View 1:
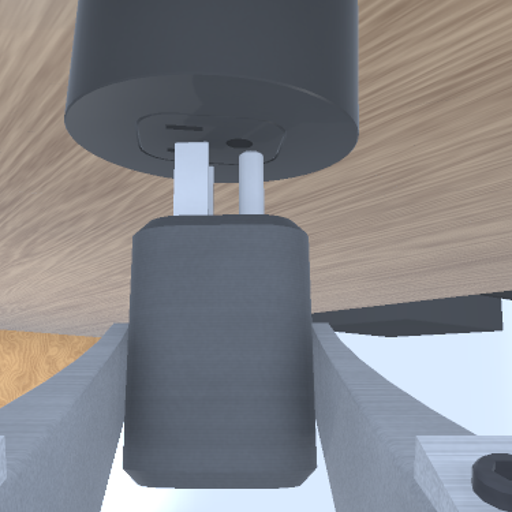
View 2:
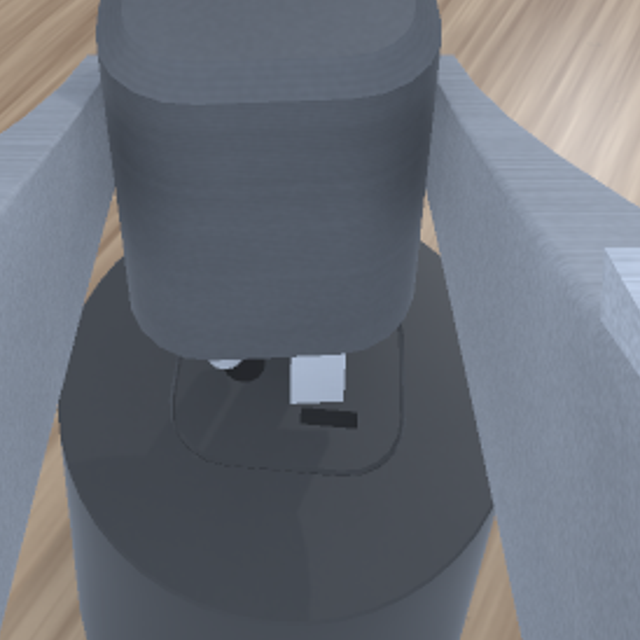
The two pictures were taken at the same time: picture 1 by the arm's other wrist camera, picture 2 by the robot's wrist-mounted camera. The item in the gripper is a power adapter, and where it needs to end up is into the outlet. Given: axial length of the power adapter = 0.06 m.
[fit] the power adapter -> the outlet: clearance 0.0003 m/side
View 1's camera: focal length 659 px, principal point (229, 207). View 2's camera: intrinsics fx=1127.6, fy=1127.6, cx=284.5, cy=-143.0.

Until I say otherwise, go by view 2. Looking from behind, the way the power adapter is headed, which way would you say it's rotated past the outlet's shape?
Counterclockwise.
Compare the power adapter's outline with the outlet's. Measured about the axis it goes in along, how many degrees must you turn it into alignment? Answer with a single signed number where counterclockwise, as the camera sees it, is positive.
-7 degrees
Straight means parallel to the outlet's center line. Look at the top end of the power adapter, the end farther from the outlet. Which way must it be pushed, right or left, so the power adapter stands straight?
Right
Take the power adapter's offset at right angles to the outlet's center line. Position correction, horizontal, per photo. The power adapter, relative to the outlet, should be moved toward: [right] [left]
Right
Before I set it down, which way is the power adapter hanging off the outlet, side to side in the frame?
Left
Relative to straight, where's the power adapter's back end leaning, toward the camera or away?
It's leaning toward the camera.
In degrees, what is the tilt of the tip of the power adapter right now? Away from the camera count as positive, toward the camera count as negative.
+2°
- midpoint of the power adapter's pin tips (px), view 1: (221, 154)
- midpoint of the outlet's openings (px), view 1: (209, 141)
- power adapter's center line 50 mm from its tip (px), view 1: (220, 420)
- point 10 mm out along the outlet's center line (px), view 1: (207, 190)
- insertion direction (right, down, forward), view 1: [0.05, -0.96, 0.26]
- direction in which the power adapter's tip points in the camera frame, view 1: [0.00, -0.95, 0.30]
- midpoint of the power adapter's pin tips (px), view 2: (272, 351)
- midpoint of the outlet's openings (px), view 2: (290, 366)
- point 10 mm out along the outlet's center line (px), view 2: (294, 317)
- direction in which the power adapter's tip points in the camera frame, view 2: [0.00, 0.82, 0.57]
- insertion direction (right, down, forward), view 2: [-0.05, 0.84, 0.54]
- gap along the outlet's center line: 2.5 mm
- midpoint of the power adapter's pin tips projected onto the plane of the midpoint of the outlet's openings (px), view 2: (271, 363)
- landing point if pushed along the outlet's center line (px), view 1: (221, 142)
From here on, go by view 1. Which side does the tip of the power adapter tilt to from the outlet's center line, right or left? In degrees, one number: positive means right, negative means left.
-3
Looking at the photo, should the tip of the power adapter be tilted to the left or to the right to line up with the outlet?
To the right.
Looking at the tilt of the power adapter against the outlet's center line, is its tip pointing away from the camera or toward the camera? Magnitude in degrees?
away, 2°
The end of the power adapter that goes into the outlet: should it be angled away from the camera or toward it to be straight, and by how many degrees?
Toward the camera, 2°
